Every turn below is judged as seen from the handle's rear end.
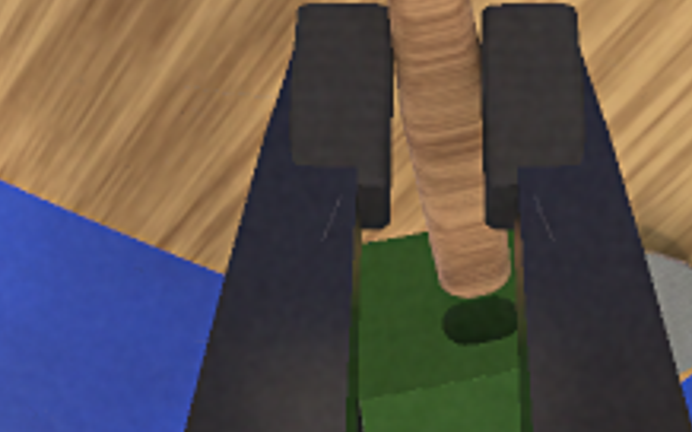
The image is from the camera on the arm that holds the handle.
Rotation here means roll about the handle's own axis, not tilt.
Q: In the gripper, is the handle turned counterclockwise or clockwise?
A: Counterclockwise
